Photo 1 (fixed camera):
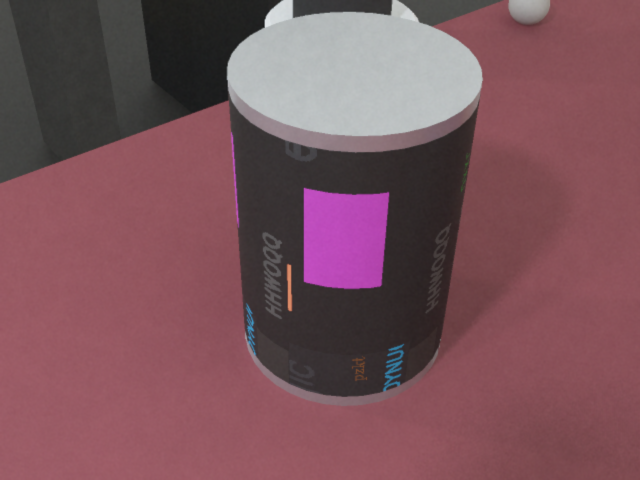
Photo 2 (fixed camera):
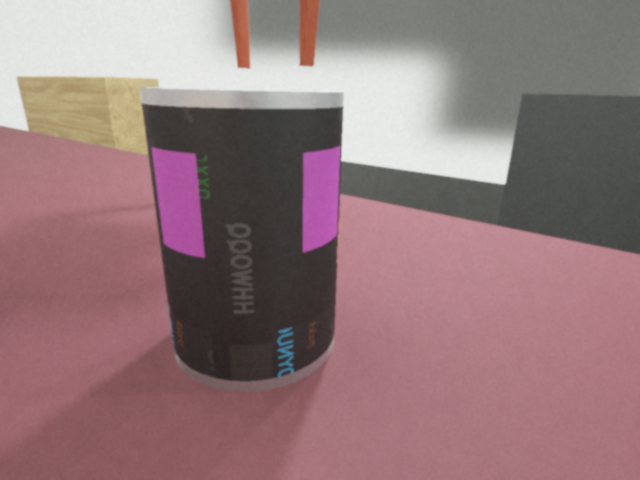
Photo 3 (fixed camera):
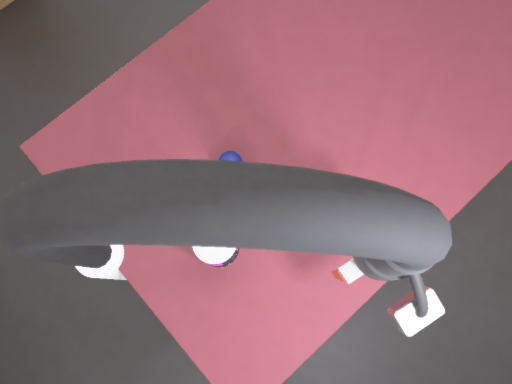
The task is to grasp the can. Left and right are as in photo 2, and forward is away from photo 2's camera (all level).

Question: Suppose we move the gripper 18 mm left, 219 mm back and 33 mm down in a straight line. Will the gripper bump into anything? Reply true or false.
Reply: true
